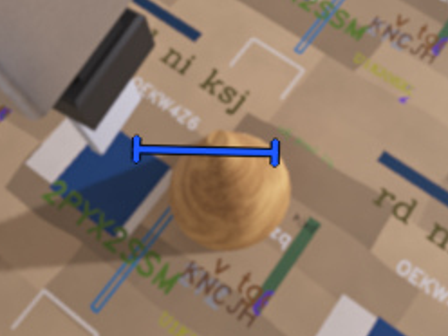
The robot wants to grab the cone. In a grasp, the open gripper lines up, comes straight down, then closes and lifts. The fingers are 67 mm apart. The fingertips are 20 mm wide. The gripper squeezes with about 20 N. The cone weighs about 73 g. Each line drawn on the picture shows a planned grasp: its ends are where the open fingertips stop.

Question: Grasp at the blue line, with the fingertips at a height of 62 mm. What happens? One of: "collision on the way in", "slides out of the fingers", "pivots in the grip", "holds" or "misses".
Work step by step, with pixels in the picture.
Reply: Open fingertips: (136, 149) and (274, 152)
Way in: clear.
The fingers overlap it by 21 mm from their tips.
Width at the pads: 23 mm
Once gripped, the pads press on it about 20° from head-on.
Weight: about 73 g
Center of mass: (226, 177), 1 mm horizontally from the middle of where it's gripped
The pads can hold that.
Answer: holds
